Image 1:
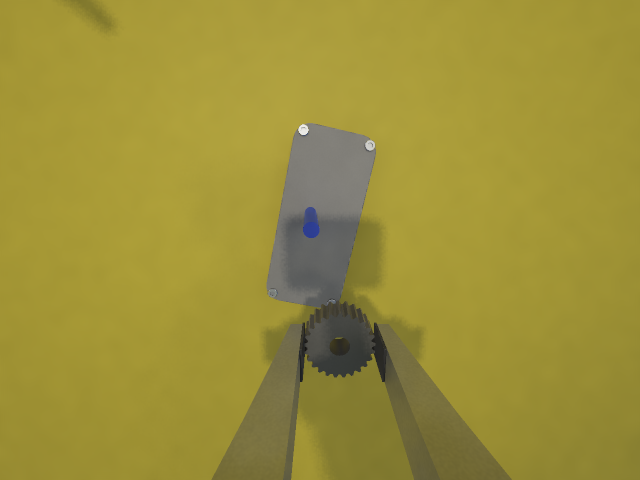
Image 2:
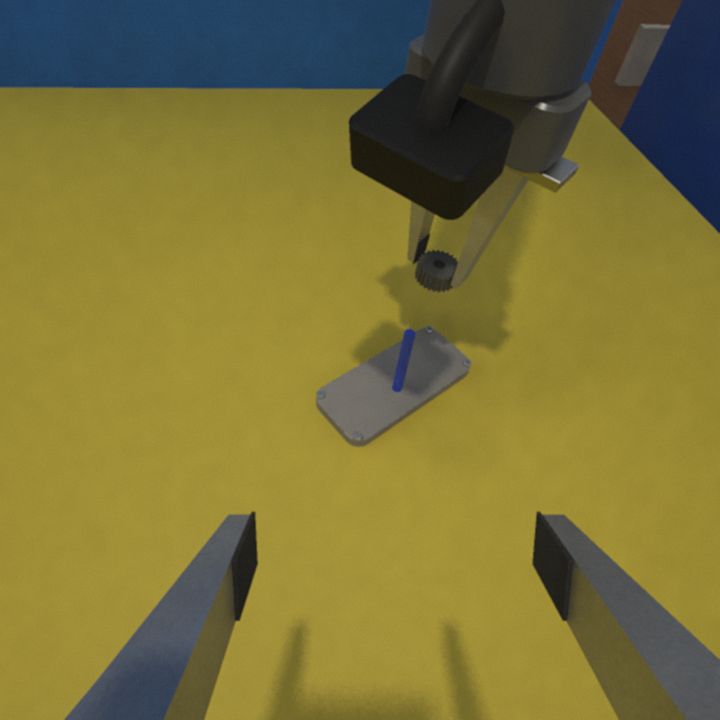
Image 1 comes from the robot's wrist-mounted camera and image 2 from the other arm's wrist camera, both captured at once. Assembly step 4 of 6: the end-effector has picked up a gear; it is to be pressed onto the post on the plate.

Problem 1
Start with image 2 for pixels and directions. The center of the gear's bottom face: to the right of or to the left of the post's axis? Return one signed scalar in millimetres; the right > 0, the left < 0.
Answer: +7
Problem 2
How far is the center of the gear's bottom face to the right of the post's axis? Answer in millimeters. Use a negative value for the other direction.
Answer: +7
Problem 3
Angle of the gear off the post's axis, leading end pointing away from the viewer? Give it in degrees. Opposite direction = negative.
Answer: +1.2
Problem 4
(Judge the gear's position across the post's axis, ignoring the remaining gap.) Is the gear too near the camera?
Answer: No
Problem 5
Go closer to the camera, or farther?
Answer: Closer.
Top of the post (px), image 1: (311, 230)
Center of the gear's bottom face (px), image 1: (337, 330)
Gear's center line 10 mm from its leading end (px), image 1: (339, 343)
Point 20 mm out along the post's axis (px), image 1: (311, 240)
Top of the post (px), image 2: (409, 333)
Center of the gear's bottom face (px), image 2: (435, 277)
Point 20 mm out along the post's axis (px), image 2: (415, 311)
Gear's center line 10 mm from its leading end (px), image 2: (438, 266)
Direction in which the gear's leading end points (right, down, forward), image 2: [-0.11, 0.61, 0.79]
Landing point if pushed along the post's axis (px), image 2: (431, 291)
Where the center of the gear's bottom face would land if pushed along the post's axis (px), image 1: (335, 315)
